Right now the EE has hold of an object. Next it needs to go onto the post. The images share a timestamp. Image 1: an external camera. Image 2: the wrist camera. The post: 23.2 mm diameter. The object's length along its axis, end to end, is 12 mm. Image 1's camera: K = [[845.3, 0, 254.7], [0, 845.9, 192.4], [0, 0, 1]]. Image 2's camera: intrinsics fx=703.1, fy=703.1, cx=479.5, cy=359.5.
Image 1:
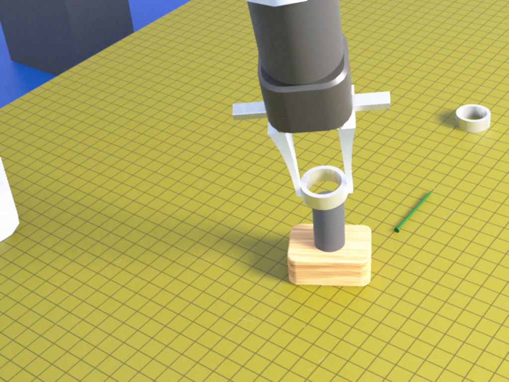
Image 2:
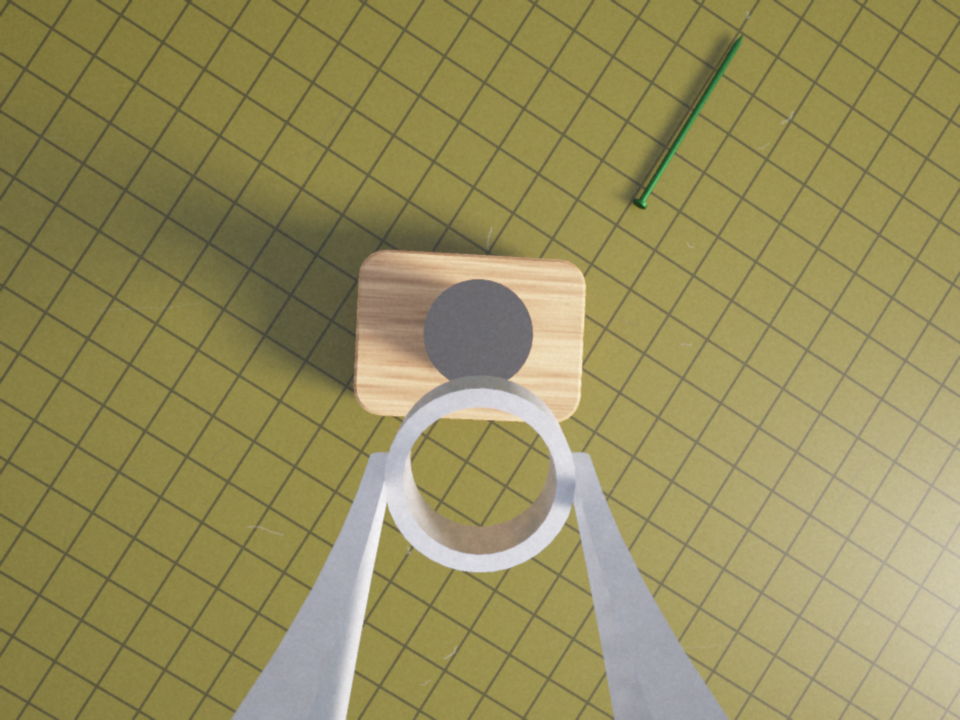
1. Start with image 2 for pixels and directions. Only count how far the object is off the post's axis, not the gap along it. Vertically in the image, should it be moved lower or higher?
Higher
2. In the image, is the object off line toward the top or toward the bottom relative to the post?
Toward the bottom
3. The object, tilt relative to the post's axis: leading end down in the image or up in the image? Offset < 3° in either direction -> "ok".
up
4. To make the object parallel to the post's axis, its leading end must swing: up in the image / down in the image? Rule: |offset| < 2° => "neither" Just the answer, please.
down
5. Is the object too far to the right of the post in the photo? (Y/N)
N
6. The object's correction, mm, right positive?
0.9 mm
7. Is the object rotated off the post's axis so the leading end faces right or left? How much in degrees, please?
right, 3°
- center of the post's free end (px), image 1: (327, 200)
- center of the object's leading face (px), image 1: (324, 193)
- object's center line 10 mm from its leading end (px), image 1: (323, 183)
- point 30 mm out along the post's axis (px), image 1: (326, 165)
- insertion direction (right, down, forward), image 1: [0.08, 0.81, 0.58]
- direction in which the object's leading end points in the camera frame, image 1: [0.15, 0.71, 0.69]
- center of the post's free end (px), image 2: (478, 333)
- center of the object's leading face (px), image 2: (479, 460)
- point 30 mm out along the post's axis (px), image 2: (487, 328)
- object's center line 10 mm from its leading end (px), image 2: (479, 478)
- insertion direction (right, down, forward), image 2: [-0.05, -0.01, 1.00]
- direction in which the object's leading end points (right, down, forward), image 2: [0.00, -0.16, 0.99]
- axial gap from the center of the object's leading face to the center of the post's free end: 22.8 mm
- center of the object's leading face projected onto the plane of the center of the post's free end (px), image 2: (474, 444)
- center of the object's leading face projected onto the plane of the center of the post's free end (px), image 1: (326, 220)
